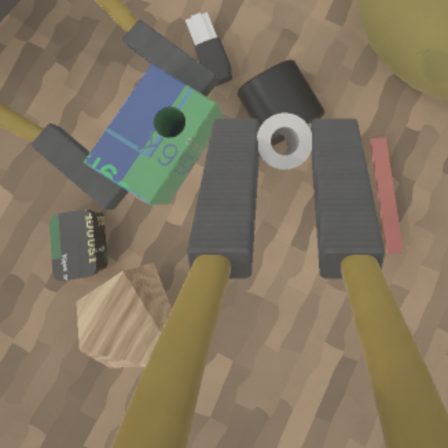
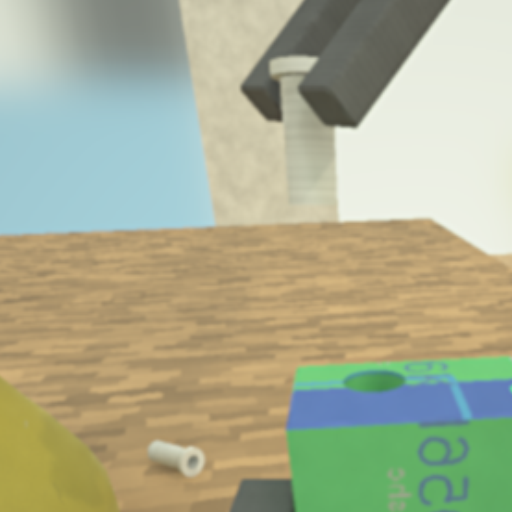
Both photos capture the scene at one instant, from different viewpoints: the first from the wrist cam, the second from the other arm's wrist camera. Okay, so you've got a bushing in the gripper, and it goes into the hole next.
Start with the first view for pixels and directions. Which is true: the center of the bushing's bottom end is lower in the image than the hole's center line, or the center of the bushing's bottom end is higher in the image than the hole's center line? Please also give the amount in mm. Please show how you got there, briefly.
Tip at [276, 145], hole at [169, 122]
Gap along the axis ≈ 22.1 mm
Pushed straight in, it lands at [274, 153]
Its miss has a component of 31.2 px down in the image
Scale that way ≈ 3.23 px/mm
Offset = 31.2 / 3.23 = 9.7 mm
So: Lower, 9.7 mm
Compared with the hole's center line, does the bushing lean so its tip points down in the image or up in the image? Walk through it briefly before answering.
Tip at [276, 145]
20 mm back along its center line: [284, 141]
If it were straight, that would be at [278, 134]
The difference has a component of 7.3 px down in the image
At about 4.56 px/mm, that's 7.3 / 4.56 = 1.6 mm
Its back end leans asin(1.6 / 20) = 5° that way, so its tip points up in the image
So: Up
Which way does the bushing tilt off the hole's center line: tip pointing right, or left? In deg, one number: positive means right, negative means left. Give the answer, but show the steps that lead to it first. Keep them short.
Tip at [276, 145]
20 mm back along its center line: [284, 141]
If it were straight, that would be at [278, 134]
The difference has a component of 6.0 px right
At about 4.62 px/mm, that's 6.0 / 4.62 = 1.3 mm
Its back end leans asin(1.3 / 20) = 4° that way, so its tip points left
So: -4
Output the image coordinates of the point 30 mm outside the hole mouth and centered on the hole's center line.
[144, 101]
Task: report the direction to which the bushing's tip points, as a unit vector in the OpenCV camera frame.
[-0.09, 0.08, 0.99]
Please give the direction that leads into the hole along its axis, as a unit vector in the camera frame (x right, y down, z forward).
[-0.03, 0.16, 0.99]
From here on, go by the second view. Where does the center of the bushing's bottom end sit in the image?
[313, 204]
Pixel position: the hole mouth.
[374, 380]
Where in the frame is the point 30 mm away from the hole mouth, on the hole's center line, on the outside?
[364, 166]
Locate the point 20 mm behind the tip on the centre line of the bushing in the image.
[306, 76]
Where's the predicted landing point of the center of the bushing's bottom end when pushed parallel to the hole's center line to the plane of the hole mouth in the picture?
[323, 325]
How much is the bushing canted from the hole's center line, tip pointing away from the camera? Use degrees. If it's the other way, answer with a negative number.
-6
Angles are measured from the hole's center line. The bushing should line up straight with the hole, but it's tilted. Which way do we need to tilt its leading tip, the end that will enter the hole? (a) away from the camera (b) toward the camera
a
